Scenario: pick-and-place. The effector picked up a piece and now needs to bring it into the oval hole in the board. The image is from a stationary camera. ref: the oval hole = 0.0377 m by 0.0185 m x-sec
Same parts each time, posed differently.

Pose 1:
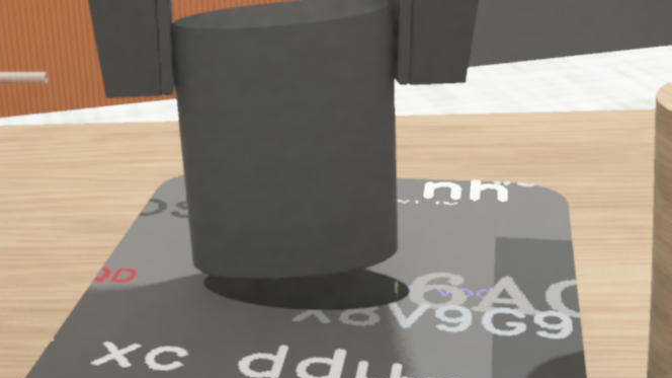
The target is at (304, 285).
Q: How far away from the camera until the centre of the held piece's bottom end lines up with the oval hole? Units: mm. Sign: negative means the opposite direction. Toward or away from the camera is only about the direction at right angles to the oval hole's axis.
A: -2.4
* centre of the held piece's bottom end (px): (295, 259)
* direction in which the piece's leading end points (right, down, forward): [0.09, 0.90, 0.42]

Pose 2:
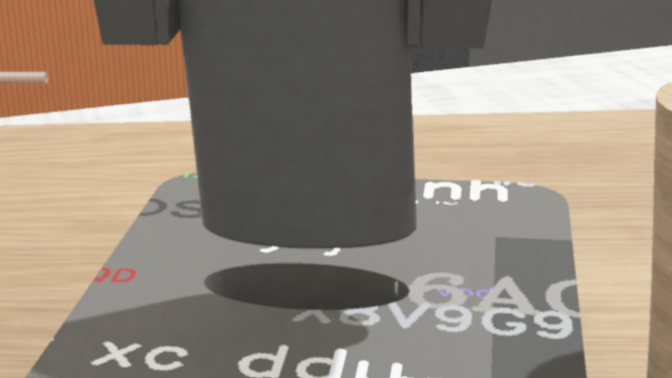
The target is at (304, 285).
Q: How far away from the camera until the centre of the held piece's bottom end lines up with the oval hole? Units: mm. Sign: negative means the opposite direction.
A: 8.5
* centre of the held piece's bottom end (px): (306, 228)
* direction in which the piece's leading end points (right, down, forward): [0.11, 0.91, 0.40]

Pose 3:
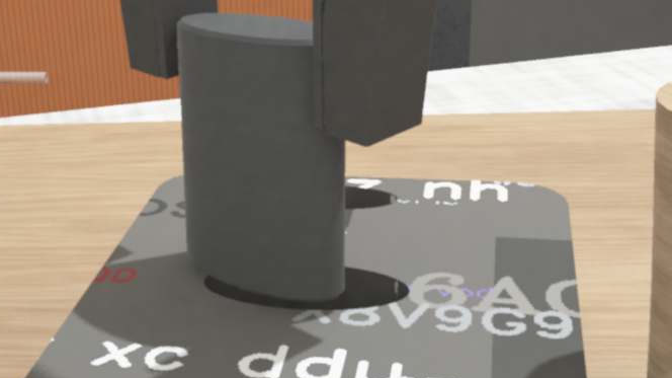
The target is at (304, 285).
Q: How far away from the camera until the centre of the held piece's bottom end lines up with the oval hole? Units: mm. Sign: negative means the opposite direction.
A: -2.7
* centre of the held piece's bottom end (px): (262, 272)
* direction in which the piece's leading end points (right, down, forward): [0.04, 0.93, 0.36]

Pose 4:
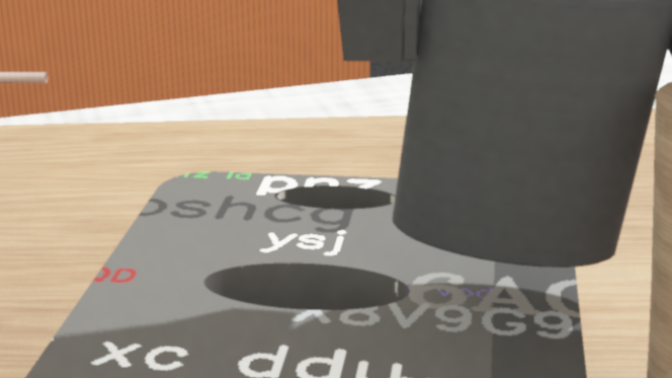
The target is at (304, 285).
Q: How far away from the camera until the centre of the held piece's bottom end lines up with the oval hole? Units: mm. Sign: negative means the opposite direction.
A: 2.5
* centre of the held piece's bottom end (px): (501, 238)
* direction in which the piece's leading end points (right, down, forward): [-0.03, 0.85, 0.52]

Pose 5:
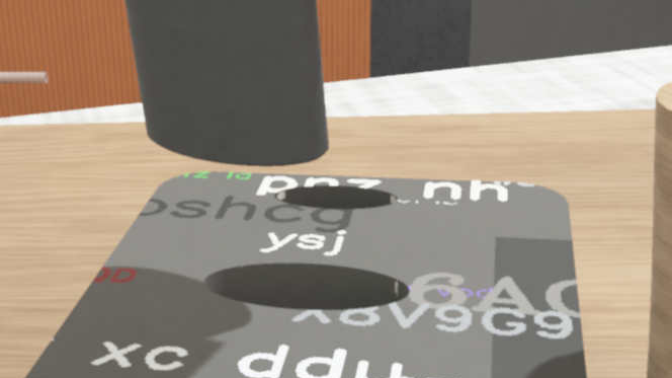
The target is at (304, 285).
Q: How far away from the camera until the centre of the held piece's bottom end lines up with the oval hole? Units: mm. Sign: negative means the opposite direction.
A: -4.2
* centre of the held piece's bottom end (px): (234, 142)
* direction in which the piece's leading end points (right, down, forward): [0.14, 0.87, 0.48]

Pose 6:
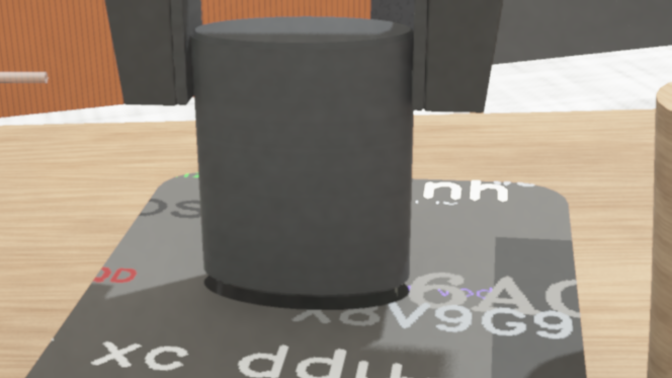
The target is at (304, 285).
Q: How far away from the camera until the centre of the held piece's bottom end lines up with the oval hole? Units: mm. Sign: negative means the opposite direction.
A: 0.0
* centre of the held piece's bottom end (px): (304, 275)
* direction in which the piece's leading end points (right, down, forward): [0.06, 0.90, 0.43]

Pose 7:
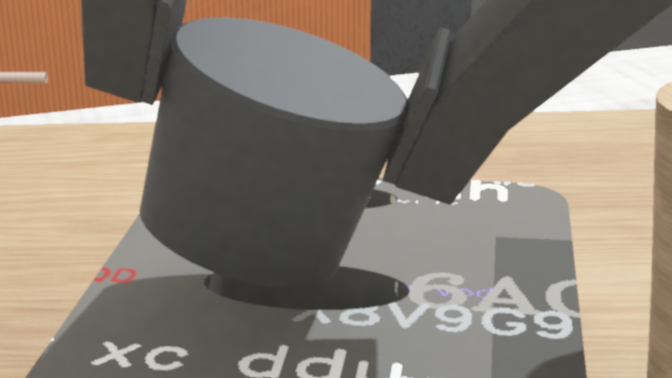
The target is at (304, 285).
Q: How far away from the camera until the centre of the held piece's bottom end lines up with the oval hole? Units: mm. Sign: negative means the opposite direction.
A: -1.9
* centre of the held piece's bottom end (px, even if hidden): (237, 239)
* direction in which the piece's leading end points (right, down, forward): [-0.14, 0.54, 0.83]

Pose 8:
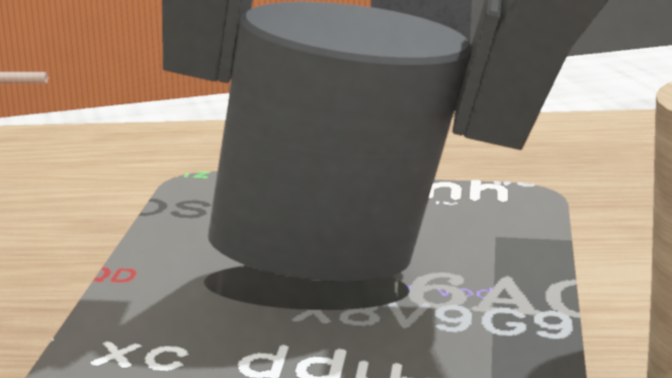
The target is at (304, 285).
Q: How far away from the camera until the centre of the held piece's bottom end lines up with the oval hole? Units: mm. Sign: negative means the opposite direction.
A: -3.5
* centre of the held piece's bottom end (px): (308, 250)
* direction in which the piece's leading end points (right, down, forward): [-0.11, 0.77, 0.63]
